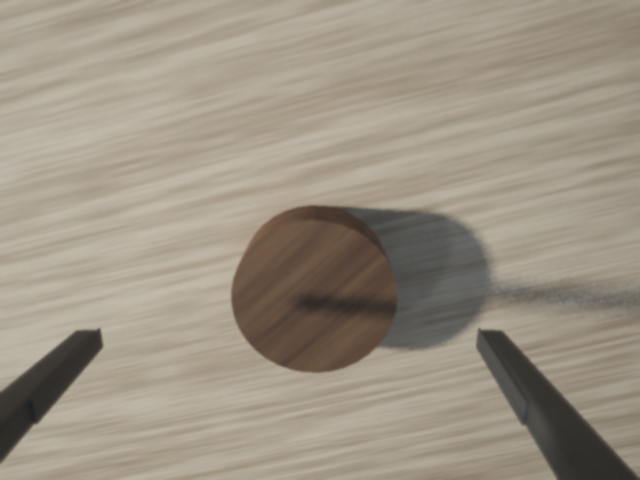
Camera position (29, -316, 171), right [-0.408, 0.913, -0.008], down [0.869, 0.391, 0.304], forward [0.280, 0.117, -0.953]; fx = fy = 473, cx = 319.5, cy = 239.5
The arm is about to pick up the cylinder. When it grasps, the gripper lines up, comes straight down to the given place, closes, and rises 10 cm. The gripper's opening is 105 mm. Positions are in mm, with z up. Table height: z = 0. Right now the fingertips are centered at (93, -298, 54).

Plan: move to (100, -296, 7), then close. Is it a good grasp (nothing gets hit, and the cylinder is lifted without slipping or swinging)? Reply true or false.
true

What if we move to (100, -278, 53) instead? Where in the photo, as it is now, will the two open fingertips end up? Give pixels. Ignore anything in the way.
(161, 379) and (524, 380)

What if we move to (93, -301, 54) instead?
(89, 332) and (465, 332)

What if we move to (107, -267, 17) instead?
(214, 348) and (498, 348)

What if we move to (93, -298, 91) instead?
(20, 429) and (533, 430)
